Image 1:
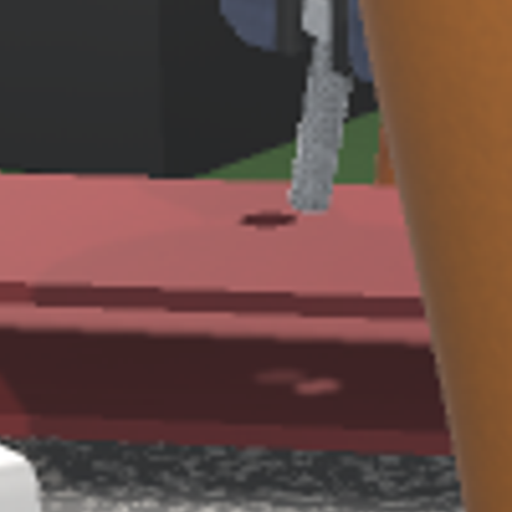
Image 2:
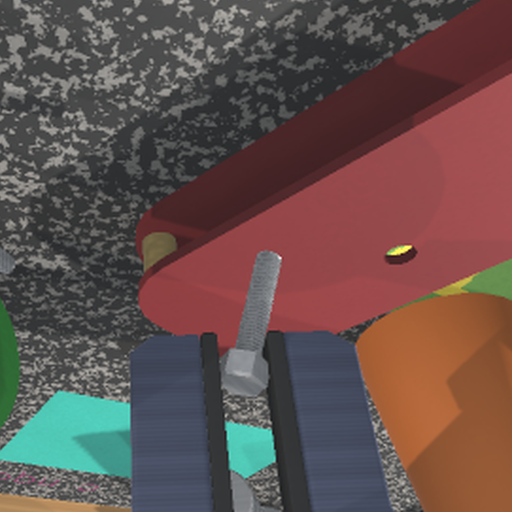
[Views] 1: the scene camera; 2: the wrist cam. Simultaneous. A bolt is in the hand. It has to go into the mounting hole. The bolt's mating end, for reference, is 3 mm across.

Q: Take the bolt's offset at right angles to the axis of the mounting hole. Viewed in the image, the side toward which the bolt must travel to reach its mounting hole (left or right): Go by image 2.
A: Right

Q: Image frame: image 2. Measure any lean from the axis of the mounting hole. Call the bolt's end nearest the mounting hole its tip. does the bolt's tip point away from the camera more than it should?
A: yes

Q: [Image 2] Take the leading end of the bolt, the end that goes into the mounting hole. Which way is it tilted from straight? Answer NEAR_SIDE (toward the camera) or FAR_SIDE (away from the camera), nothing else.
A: FAR_SIDE

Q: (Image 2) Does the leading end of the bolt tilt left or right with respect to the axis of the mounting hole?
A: Right

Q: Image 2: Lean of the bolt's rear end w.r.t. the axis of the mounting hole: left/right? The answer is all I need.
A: Left

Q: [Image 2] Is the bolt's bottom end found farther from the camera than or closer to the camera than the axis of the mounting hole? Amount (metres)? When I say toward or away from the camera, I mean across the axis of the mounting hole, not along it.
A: 0.0159 m closer
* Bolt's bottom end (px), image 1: (309,203)
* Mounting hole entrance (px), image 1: (268,220)
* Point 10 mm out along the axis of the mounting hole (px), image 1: (263,89)
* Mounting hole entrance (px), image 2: (400,255)
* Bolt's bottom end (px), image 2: (269,258)
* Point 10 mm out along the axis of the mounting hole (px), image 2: (421,319)
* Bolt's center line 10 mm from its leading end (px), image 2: (252,329)
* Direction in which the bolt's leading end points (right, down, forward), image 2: [0.27, -0.75, 0.60]
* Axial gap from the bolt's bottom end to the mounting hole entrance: 0.0065 m
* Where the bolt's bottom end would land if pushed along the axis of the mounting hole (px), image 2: (260,215)
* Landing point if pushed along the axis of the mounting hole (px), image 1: (311,292)
